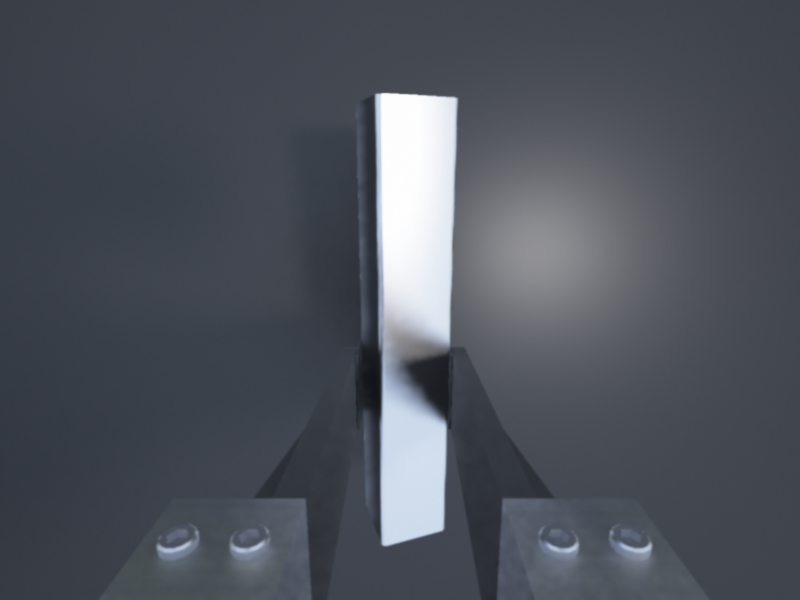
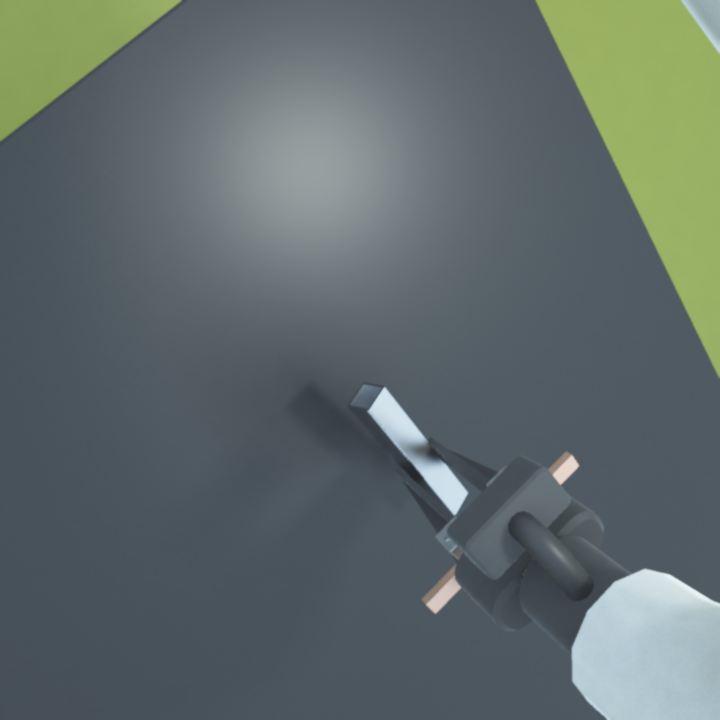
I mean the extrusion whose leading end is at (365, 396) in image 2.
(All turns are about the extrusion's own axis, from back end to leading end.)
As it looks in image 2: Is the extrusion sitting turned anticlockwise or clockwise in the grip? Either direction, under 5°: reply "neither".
Anticlockwise
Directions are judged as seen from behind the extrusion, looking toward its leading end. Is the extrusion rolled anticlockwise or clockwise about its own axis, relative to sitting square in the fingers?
Clockwise
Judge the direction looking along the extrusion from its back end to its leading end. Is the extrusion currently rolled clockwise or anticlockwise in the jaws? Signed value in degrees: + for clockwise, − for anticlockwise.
19
